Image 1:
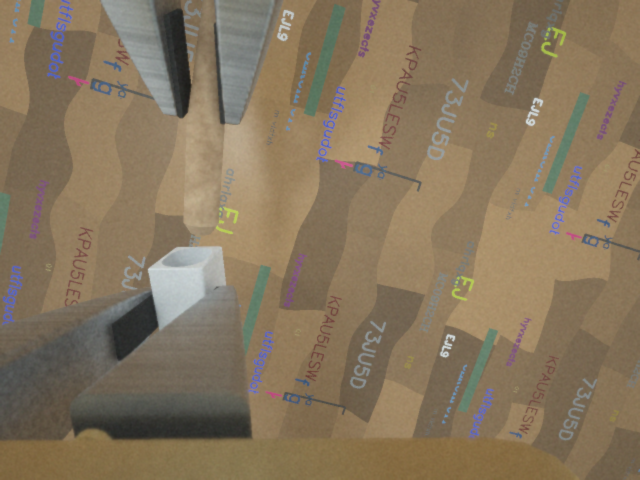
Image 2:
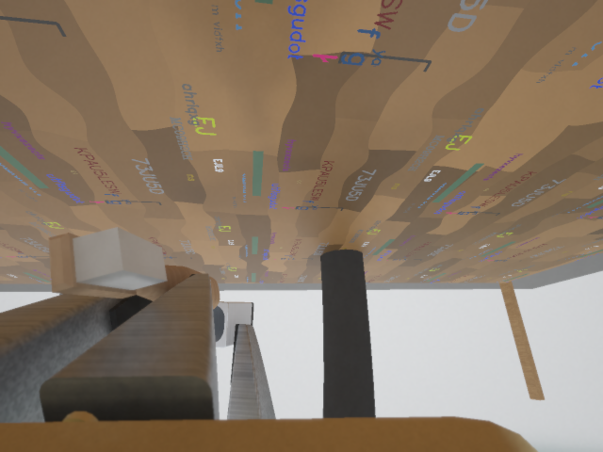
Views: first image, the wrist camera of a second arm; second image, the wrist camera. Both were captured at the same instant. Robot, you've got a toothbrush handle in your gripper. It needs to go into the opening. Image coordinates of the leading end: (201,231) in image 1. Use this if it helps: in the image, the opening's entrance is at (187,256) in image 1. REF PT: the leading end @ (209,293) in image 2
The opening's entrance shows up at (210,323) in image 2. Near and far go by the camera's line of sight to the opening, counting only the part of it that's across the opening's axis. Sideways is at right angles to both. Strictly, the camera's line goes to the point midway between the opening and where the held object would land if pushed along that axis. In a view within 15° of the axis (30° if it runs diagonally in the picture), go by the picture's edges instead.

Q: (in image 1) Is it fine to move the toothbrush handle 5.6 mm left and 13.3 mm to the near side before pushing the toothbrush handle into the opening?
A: No. Tilt the toothbrush handle's back end 9° left, pivoting on its leading end. Turn it 17° clockwise, as seen from its back end. Then make that move, and slide it straight in.

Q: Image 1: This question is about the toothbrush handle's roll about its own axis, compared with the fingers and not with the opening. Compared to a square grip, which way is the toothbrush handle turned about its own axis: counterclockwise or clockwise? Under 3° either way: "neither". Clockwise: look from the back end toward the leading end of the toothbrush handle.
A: counterclockwise
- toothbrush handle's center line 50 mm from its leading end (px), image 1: (207,87)
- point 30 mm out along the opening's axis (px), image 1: (174,165)
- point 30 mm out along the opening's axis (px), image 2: (177,328)
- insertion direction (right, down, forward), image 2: [0.17, 0.23, 0.96]
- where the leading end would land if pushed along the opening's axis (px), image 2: (213,294)
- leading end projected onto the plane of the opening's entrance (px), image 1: (202,243)
